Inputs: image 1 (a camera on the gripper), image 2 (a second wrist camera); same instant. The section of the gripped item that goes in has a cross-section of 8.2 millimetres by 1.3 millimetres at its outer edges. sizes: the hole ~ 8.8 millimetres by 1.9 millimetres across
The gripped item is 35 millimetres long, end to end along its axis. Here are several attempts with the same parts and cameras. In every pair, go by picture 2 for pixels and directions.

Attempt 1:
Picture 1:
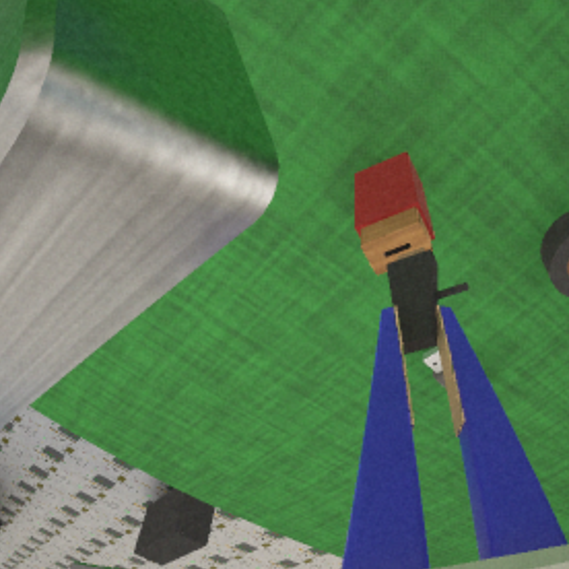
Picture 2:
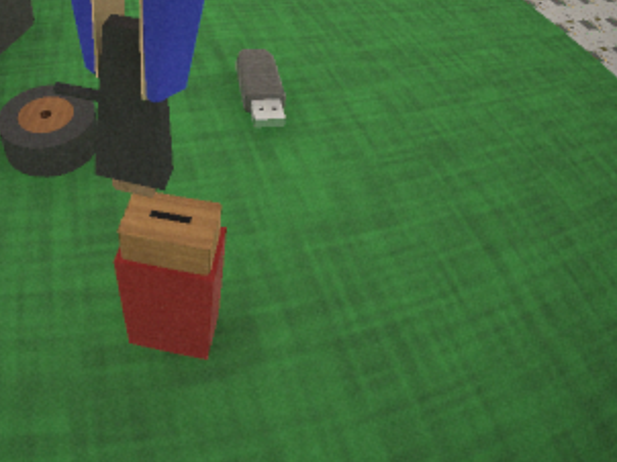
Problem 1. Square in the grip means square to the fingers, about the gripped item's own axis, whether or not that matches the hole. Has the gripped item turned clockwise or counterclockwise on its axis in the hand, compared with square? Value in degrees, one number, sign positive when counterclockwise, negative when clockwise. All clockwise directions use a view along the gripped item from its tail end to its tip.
27
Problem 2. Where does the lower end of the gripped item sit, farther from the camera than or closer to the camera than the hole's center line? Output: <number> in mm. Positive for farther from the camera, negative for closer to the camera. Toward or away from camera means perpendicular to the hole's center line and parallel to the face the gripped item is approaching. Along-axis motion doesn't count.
-2.8
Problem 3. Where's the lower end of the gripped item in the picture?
(134, 191)
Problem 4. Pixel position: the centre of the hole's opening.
(170, 216)
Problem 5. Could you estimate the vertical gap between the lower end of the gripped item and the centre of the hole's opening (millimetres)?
11.7 mm

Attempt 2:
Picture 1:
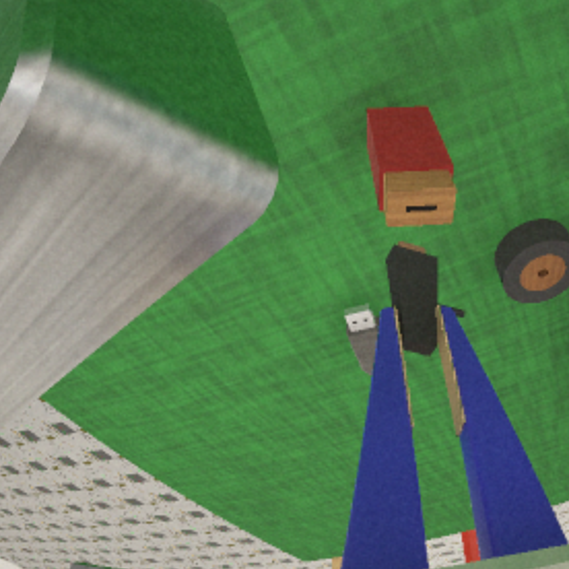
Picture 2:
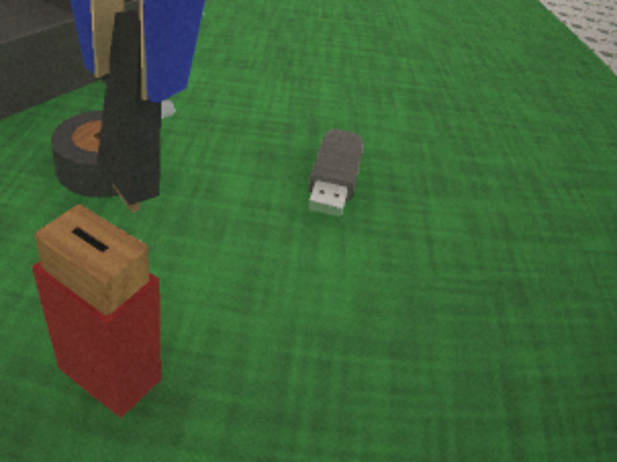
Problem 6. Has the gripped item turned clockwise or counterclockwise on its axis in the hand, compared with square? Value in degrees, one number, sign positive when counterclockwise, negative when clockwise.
-16
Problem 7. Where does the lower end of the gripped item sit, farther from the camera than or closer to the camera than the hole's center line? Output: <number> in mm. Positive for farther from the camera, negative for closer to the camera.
1.4
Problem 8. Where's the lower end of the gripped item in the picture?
(125, 199)
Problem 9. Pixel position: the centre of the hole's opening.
(89, 239)
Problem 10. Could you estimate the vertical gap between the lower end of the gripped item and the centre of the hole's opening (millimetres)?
8.2 mm

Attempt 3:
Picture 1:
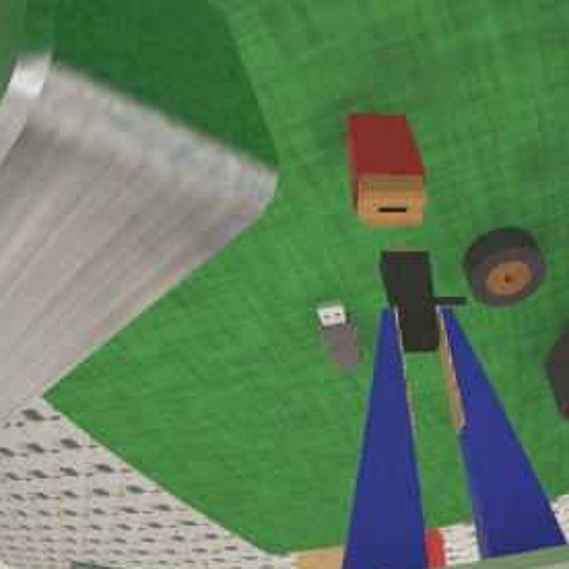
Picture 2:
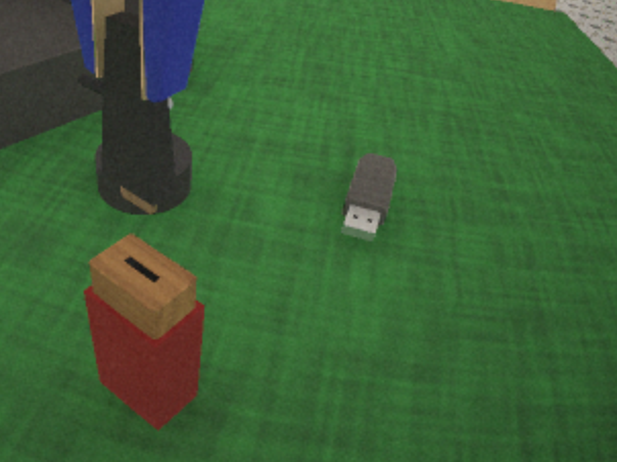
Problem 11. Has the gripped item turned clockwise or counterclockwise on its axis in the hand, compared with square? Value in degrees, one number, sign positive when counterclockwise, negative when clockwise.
0
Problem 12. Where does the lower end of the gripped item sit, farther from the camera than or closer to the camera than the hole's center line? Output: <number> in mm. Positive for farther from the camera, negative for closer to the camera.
0.0
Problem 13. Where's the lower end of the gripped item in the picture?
(139, 204)
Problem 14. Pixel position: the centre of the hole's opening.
(141, 269)
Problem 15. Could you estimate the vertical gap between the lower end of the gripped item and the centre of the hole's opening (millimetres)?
17.7 mm

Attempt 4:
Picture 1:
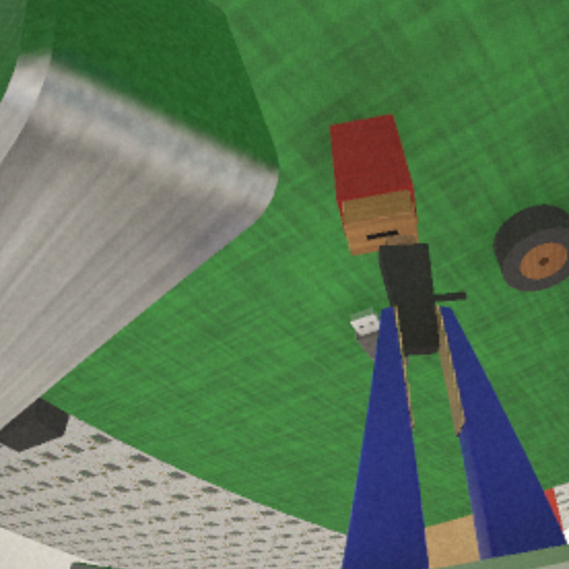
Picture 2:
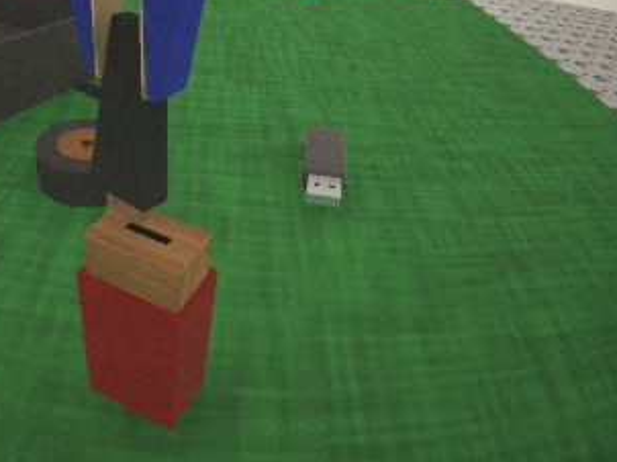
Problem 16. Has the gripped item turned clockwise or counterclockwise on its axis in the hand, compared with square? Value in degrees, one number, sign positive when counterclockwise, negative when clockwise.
2
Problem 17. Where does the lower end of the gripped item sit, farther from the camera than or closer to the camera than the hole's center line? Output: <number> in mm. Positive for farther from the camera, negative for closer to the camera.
2.4
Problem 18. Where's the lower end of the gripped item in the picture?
(126, 215)
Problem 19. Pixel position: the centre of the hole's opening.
(147, 233)
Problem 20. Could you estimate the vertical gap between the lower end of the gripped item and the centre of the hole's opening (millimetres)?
2.0 mm

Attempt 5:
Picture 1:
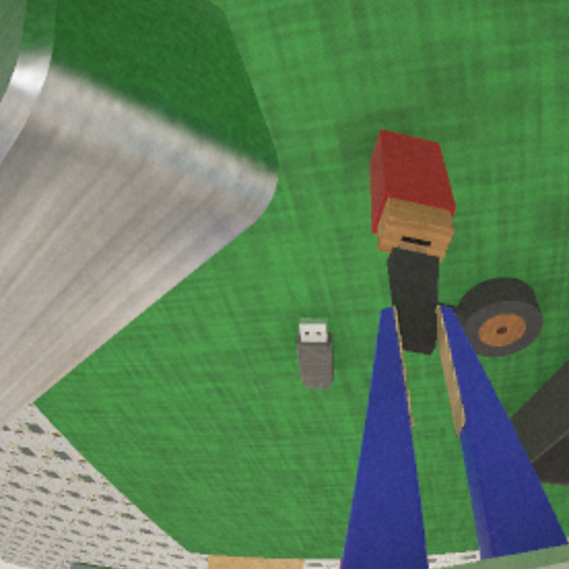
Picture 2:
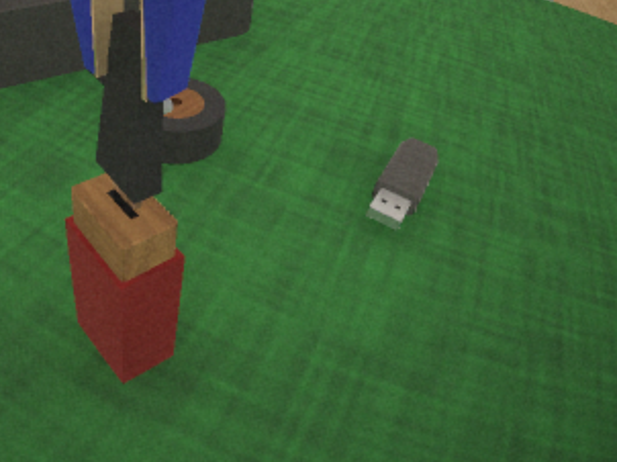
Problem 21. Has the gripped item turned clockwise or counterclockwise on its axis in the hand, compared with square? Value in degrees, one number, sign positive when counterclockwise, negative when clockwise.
-11
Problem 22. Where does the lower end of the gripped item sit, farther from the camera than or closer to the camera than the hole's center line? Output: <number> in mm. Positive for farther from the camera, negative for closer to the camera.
-1.3
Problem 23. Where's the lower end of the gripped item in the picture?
(126, 197)
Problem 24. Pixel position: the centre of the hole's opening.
(122, 203)
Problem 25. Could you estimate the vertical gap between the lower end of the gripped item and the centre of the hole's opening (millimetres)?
3.0 mm

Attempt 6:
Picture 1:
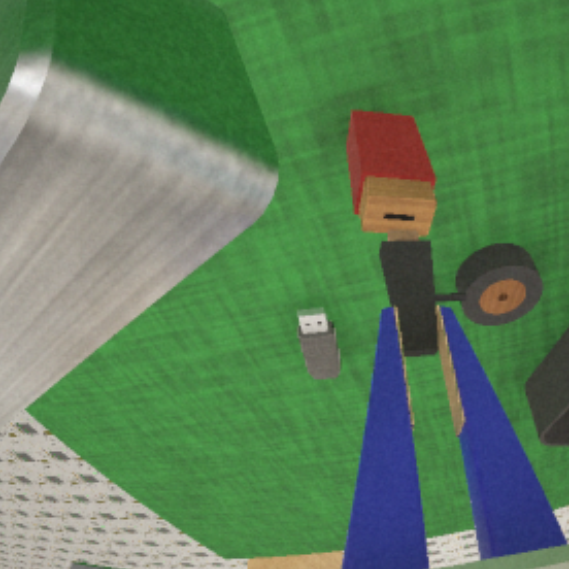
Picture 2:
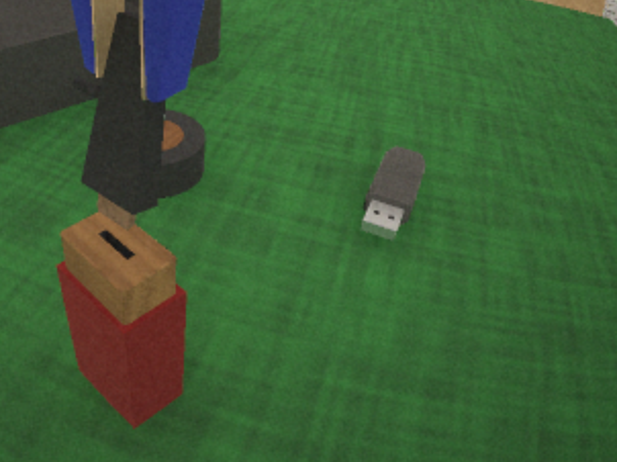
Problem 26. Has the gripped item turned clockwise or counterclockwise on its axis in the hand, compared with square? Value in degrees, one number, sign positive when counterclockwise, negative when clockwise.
0
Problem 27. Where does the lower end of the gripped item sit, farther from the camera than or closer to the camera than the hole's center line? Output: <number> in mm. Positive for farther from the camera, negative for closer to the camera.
-0.1
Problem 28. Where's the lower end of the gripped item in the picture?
(114, 219)
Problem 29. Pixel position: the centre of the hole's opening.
(116, 244)
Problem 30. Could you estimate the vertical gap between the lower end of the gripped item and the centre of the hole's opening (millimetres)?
6.2 mm
